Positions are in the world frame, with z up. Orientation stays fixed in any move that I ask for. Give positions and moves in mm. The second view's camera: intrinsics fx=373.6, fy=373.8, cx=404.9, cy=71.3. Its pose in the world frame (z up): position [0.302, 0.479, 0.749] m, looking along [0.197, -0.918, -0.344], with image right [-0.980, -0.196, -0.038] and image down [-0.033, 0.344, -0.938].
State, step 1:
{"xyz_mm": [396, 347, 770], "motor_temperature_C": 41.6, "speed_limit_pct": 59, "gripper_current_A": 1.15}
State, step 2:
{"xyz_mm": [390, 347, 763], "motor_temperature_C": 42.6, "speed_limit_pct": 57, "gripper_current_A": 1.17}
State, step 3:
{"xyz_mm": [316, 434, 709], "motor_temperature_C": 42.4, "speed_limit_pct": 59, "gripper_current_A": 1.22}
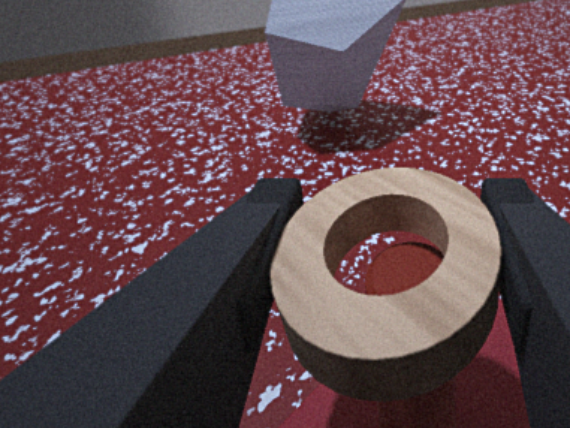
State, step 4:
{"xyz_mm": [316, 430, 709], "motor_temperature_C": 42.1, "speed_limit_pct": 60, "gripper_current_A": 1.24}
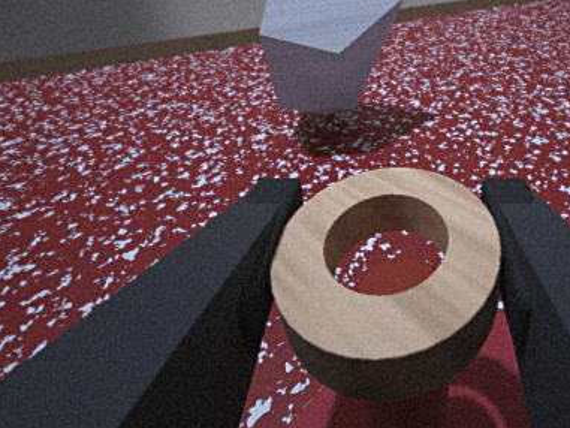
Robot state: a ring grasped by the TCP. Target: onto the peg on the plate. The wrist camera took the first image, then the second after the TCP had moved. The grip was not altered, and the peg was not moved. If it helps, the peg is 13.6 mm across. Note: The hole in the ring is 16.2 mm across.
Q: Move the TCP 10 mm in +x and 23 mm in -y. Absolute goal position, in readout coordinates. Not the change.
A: [326, 407, 709]

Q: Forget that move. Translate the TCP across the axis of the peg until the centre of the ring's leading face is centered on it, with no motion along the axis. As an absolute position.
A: [315, 430, 709]
